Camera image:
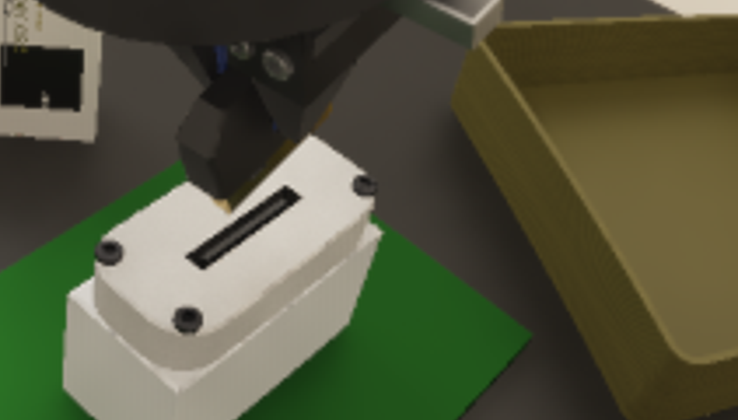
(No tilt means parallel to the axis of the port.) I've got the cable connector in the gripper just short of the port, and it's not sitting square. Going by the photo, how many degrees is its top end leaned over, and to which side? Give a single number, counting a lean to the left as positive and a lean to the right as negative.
15°
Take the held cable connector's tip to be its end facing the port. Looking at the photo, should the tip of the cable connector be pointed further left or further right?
It should be pointed further left.
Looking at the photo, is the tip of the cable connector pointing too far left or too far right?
It's pointing too far right.
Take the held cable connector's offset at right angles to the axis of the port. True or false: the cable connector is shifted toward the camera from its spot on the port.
False
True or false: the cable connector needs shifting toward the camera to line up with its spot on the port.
True
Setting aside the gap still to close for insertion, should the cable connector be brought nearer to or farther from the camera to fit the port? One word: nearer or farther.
nearer
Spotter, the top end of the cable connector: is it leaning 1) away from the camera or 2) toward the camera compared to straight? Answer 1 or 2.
2
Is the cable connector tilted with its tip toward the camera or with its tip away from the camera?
It's tilted 11° with its tip away from the camera.
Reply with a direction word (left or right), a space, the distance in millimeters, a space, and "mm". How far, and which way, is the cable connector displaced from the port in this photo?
right 2.7 mm
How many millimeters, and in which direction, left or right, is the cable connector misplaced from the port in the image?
2.7 mm, right
